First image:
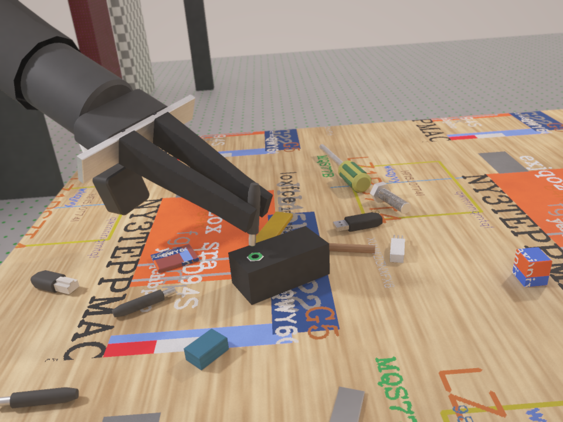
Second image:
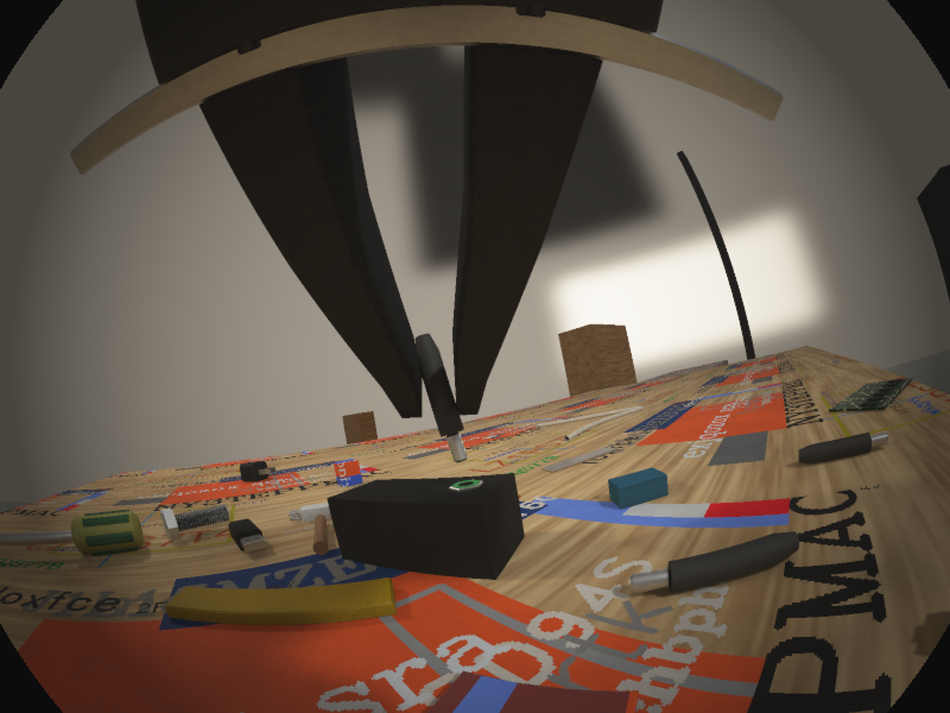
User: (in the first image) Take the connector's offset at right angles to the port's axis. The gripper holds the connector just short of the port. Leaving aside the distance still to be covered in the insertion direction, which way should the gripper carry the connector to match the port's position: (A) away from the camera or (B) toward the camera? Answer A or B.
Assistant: B

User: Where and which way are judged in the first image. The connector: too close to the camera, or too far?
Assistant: Too far

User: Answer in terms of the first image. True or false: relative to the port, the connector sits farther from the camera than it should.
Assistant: True

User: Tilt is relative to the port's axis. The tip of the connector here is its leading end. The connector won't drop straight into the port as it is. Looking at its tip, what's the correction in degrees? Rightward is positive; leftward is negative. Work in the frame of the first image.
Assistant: +8°

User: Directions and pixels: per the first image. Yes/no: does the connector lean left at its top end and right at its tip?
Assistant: no

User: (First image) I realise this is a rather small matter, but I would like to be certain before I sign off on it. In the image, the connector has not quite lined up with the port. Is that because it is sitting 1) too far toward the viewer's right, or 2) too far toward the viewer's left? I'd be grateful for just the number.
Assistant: 2

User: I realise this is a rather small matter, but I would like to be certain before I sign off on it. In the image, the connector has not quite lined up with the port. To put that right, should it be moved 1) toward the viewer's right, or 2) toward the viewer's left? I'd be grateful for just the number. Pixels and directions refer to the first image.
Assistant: 1

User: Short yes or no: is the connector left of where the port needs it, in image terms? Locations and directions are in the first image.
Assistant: Yes

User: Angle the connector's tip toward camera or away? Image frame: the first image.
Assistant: away

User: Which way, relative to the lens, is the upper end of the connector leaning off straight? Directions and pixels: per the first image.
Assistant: Away from the lens

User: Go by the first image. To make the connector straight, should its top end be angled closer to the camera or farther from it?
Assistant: It should be angled closer to the camera.
